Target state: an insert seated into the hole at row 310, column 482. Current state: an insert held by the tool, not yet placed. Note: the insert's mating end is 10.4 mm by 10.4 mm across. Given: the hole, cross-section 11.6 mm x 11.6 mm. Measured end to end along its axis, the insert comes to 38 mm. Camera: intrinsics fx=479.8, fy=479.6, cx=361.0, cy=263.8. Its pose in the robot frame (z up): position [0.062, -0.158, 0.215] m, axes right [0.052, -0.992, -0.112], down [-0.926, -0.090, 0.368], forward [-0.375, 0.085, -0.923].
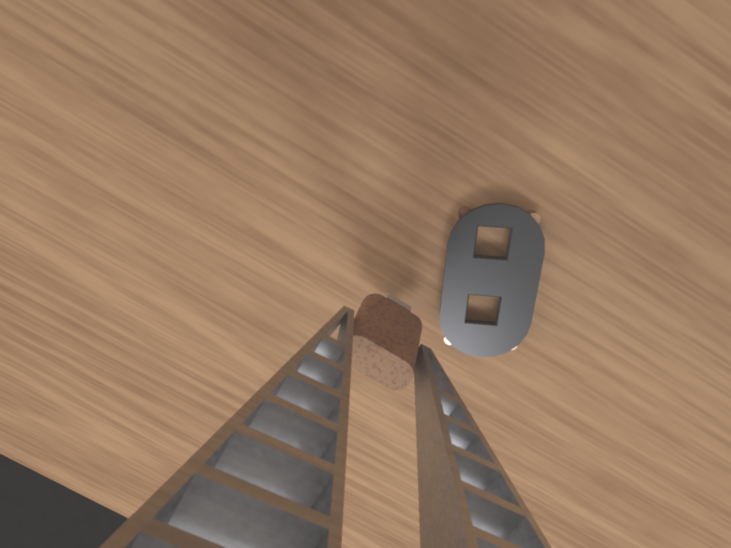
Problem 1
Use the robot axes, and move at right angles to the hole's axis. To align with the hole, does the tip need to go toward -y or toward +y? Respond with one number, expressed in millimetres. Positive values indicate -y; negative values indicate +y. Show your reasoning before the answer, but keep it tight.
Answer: Move to the right ≈ 34.0 mm, along [0.18, -0.98, 0.00]
Move away from the viewer ≈ 4.1 mm, along [-0.98, -0.18, 0.00]
y: 34.0 × -0.98 + 4.1 × -0.18 = -34.1 mm
=> +34.1
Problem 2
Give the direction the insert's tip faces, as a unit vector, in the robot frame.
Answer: [0.00, -0.09, -1.00]
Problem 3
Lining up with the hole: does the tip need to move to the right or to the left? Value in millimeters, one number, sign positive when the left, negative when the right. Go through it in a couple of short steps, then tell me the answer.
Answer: Tip at [393, 309], hole at [482, 310]
Gap along the axis ≈ 2.8 mm
Pushed straight in, it lands at [393, 306]
Its miss has a component of 88.4 px to the left
Scale that way ≈ 2.6 px/mm
Offset = 88.4 / 2.6 = 34.0 mm
=> -34.0
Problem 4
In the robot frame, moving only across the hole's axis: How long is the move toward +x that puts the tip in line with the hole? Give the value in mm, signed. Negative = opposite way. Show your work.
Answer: Move to the right ≈ 34.0 mm, along [0.18, -0.98, 0.00]
Move away from the viewer ≈ 4.1 mm, along [-0.98, -0.18, 0.00]
x: 34.0 × 0.18 + 4.1 × -0.98 = 2.1 mm
=> +2.1
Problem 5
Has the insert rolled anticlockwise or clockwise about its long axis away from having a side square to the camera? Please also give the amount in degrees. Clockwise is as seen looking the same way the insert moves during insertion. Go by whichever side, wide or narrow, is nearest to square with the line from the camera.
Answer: clockwise, 14 deg
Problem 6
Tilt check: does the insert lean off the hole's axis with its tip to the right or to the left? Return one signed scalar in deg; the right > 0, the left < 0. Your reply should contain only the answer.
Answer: +5
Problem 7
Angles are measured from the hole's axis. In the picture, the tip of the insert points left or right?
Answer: right
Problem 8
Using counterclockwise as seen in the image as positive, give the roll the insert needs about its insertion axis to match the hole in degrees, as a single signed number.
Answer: 26
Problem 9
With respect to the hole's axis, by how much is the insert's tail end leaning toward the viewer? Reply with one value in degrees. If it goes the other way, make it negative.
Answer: +1
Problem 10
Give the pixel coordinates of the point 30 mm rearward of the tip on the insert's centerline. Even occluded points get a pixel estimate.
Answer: [380, 350]
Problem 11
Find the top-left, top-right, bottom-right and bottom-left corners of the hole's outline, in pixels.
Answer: [469, 295], [500, 297], [496, 324], [465, 322]
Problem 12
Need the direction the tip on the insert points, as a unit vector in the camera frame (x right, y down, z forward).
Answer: [0.20, -0.36, 0.91]
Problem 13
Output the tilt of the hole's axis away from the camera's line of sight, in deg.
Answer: 28 deg
